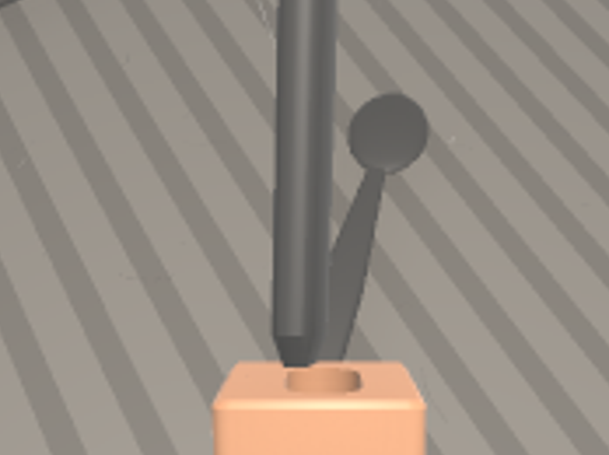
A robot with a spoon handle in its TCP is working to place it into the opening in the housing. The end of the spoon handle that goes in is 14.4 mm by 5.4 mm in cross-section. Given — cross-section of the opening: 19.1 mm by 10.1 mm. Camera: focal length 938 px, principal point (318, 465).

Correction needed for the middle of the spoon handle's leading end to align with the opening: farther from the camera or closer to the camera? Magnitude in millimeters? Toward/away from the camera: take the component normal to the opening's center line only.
Hard to tell from this view: probably between 1.0 mm farther and 13.0 mm farther. I'd look again from closer, or from another side.
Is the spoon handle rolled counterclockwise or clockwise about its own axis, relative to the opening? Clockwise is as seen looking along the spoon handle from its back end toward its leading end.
Clockwise
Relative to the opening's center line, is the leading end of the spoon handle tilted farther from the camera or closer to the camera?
Closer
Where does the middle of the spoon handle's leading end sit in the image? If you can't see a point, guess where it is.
(299, 364)
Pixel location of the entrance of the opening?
(323, 379)
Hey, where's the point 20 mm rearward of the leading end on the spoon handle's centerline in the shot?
(303, 202)
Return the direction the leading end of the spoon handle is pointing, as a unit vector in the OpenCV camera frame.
[-0.03, 0.98, 0.19]
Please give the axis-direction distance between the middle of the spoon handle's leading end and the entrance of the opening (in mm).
2.9
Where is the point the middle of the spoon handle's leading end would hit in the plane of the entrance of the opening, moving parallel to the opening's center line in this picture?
(299, 386)
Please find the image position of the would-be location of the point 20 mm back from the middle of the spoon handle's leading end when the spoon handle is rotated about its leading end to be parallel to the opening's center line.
(298, 202)
